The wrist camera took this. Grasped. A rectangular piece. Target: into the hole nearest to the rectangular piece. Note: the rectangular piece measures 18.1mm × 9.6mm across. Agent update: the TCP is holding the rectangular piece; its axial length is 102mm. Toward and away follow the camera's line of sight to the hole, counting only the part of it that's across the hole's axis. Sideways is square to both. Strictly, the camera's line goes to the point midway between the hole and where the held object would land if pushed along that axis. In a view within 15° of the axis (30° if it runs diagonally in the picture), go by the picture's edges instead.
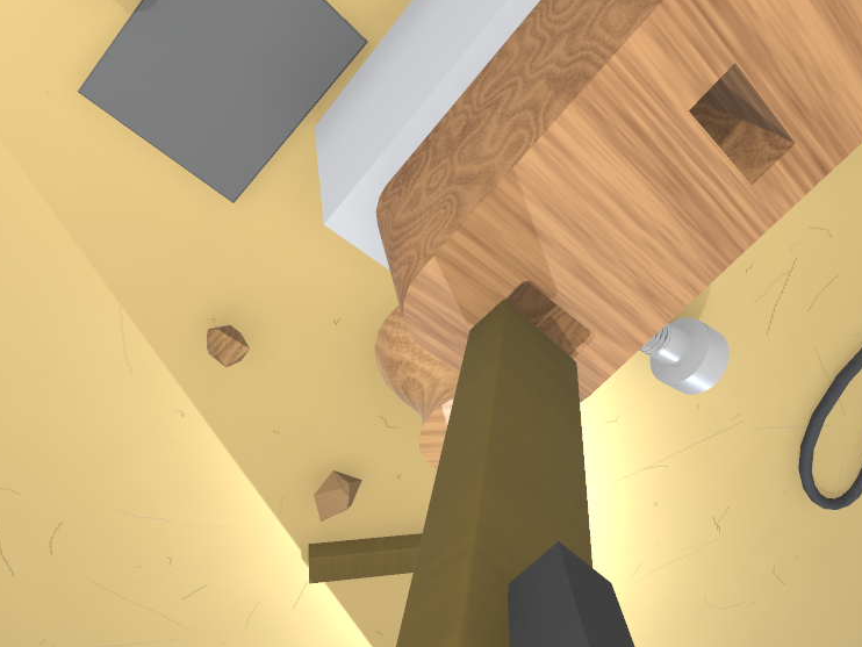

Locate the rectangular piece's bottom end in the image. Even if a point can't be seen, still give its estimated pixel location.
(523, 348)
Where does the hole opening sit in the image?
(541, 329)
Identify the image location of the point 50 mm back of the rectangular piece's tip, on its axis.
(507, 564)
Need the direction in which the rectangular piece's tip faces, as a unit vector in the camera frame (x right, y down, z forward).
[0.13, -0.45, 0.88]
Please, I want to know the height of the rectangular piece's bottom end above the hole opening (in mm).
4 mm
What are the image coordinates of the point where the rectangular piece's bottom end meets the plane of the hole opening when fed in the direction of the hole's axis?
(516, 334)
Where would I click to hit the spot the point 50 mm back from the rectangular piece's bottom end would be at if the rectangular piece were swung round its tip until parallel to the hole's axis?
(651, 588)
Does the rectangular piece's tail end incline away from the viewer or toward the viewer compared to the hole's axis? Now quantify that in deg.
Toward, 14°
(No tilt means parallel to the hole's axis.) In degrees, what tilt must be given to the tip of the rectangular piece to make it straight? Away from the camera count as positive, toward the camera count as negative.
-14°
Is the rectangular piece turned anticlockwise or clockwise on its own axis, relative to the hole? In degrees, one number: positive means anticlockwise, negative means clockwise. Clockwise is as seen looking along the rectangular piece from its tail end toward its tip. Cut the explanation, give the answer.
0
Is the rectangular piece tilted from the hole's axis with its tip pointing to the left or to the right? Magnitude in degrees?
Right, 14°
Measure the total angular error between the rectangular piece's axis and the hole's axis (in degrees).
20°
